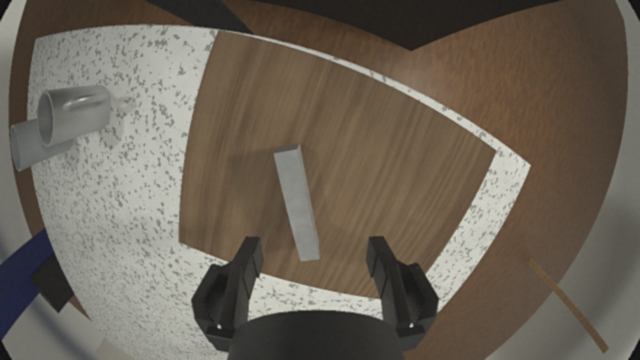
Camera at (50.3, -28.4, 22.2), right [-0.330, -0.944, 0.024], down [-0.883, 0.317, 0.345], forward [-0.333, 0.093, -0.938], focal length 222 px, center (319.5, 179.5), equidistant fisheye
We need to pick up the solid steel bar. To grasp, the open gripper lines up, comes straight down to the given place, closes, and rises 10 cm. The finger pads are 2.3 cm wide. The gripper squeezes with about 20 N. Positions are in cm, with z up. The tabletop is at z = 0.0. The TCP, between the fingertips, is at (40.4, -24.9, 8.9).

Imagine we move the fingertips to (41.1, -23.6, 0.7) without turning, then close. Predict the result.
It's held firmly, and lifts cleanly.

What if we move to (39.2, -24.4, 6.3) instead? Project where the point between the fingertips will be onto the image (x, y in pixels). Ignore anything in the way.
(313, 243)

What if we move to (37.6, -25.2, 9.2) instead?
(330, 275)

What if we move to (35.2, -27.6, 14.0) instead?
(376, 332)

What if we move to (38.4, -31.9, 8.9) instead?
(407, 241)
